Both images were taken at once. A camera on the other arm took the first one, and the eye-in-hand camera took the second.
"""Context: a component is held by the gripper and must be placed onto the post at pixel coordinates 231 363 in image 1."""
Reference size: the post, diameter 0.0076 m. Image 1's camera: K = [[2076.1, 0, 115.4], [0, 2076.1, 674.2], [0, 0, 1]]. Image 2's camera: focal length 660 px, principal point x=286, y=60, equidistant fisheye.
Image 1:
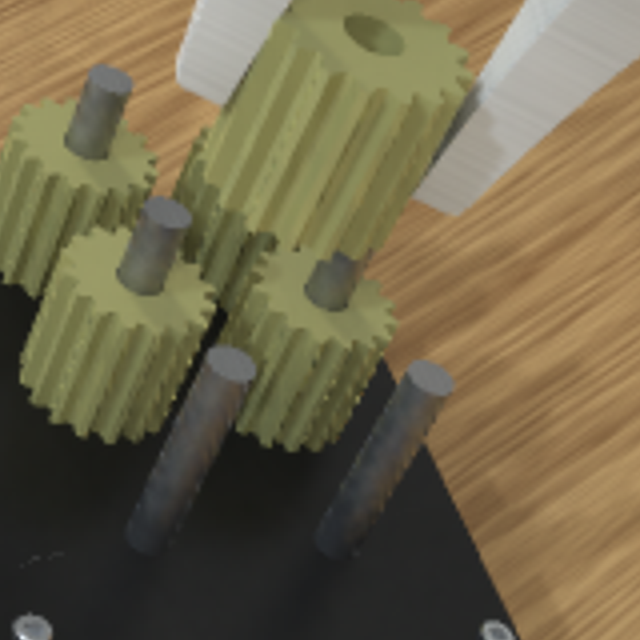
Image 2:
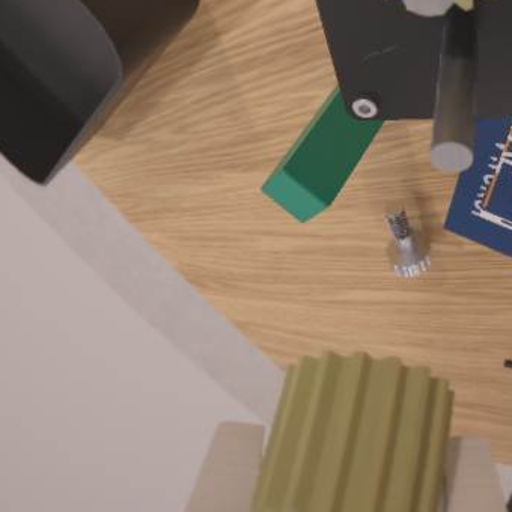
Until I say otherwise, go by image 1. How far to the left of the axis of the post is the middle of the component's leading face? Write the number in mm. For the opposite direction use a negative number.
2.0
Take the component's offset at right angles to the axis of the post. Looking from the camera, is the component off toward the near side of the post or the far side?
Near side
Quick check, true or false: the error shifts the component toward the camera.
True
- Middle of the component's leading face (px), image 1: x=296, y=192
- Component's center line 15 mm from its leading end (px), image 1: x=345, y=94
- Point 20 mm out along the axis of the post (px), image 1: x=283, y=255
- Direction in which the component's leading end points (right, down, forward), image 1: [-0.33, 0.62, 0.71]
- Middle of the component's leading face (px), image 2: x=369, y=386
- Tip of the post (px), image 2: x=451, y=157
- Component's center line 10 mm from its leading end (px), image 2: x=358, y=446
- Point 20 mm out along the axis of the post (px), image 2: x=440, y=253
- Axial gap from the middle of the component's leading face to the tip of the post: 38.2 mm
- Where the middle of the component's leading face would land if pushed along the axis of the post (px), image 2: x=404, y=197
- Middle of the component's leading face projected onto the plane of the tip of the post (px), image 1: x=192, y=412
